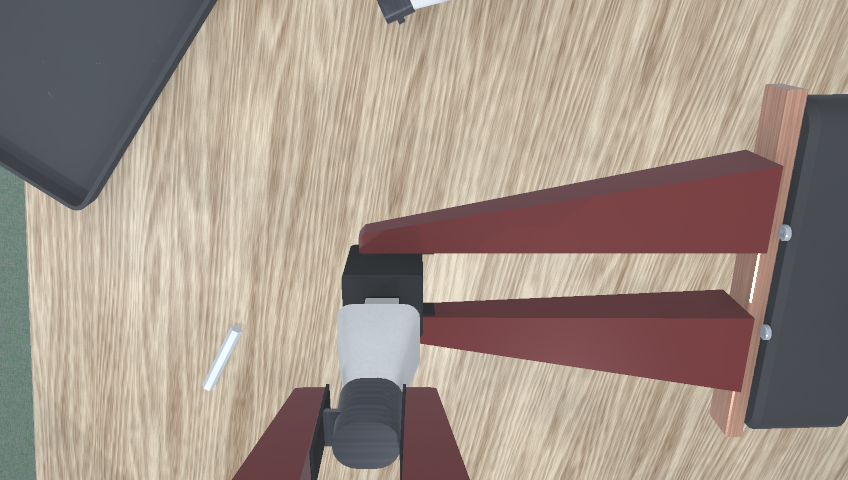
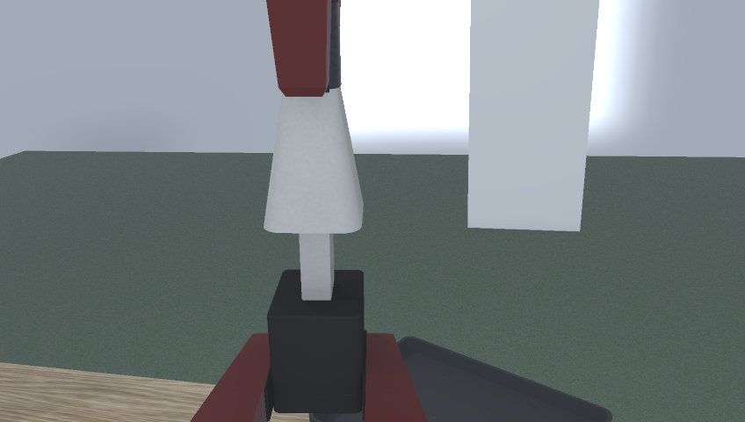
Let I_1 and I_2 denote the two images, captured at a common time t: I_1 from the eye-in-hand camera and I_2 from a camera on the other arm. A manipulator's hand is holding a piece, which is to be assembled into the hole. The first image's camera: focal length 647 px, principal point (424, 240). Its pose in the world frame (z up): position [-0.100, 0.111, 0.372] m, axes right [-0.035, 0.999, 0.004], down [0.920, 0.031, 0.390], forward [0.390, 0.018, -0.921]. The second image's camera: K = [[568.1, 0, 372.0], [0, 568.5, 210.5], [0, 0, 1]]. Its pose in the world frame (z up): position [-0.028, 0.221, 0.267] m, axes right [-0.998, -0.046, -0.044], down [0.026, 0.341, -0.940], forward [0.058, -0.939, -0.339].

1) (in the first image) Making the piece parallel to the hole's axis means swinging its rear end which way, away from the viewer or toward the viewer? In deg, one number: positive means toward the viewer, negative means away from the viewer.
-0.2

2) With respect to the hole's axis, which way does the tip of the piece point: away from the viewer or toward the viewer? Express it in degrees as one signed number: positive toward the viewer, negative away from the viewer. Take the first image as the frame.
-0.2

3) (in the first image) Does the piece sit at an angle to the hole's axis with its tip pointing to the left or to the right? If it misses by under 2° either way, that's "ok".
ok

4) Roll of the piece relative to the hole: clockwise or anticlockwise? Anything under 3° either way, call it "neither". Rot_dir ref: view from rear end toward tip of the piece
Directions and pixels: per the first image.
neither
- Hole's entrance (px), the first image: (382, 307)
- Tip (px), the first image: (382, 307)
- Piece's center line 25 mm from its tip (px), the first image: (377, 351)
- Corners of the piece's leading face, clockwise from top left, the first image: (366, 298), (398, 298), (398, 317), (367, 317)
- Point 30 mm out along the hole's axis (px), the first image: (376, 361)
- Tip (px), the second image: (318, 290)
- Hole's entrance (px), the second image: (318, 291)
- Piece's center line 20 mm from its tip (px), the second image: (316, 209)
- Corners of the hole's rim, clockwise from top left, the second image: (306, 281), (335, 281), (331, 301), (301, 301)
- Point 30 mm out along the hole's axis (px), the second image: (314, 166)
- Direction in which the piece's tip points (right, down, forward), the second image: [0.00, 0.94, 0.34]
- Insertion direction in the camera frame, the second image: [0.00, 0.94, 0.34]
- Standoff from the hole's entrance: 0 mm
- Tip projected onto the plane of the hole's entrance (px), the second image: (318, 291)
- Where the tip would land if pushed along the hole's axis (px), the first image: (382, 307)

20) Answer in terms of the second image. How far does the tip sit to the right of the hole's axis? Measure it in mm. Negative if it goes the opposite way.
0
